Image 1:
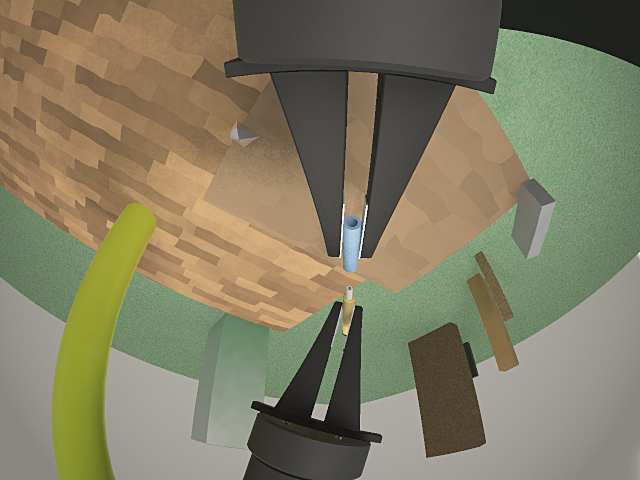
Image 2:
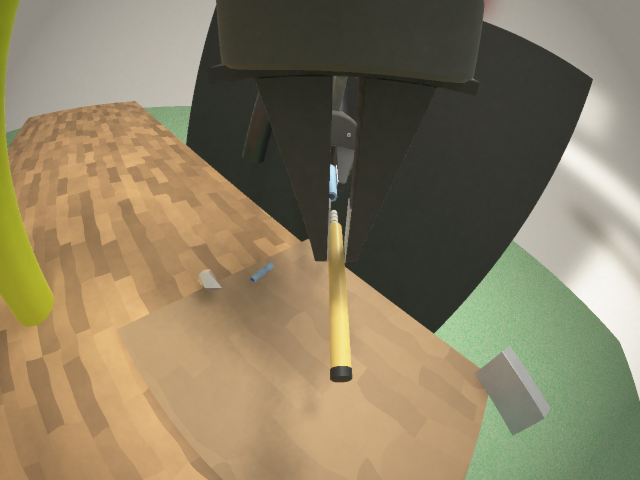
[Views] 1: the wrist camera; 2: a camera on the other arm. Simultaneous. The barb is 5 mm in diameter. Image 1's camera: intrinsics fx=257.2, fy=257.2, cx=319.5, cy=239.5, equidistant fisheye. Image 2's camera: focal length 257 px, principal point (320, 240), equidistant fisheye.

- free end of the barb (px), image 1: (349, 288)
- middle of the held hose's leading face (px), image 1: (350, 266)
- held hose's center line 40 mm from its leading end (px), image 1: (352, 224)
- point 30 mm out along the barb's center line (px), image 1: (350, 265)
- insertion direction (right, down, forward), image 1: [0.07, 0.60, 0.80]
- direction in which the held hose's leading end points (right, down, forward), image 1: [0.07, 0.59, 0.81]
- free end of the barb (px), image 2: (333, 212)
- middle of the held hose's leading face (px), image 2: (331, 197)
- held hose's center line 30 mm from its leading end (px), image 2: (330, 176)
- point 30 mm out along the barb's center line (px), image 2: (332, 187)
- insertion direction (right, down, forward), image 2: [-0.01, 0.70, -0.72]
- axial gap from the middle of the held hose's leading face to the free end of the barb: 22.6 mm
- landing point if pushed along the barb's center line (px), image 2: (332, 216)
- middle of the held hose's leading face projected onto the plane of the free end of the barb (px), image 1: (349, 283)
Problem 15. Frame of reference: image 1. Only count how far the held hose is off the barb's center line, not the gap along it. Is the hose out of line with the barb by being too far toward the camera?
No
